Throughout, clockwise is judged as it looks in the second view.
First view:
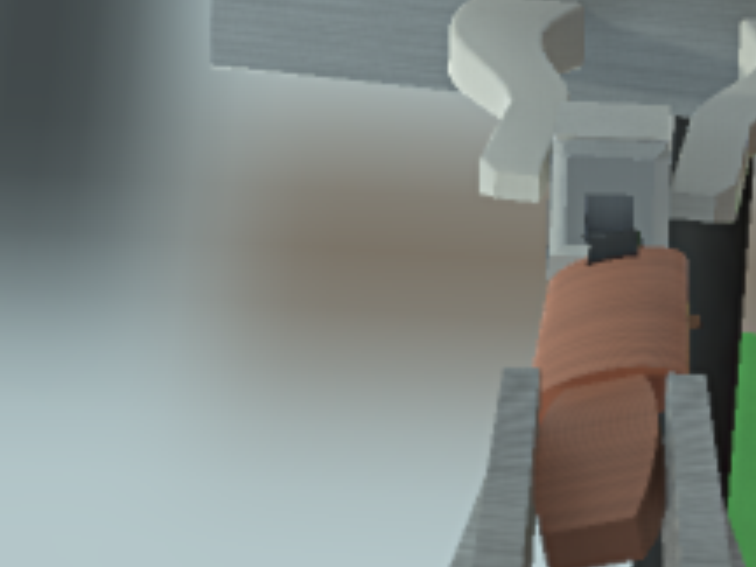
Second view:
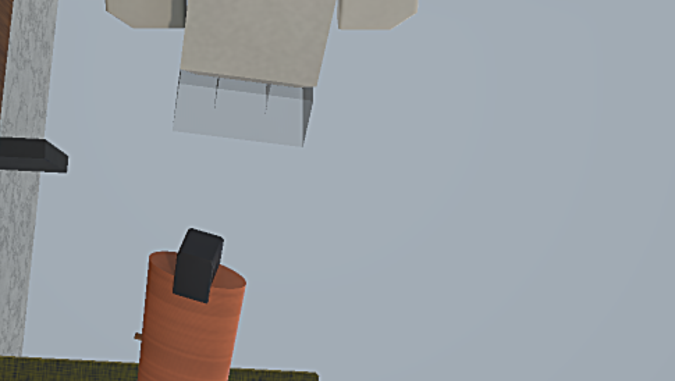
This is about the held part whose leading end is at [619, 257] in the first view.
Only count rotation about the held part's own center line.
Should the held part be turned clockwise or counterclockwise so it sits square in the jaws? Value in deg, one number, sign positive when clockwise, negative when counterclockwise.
-13
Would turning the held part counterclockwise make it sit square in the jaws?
yes
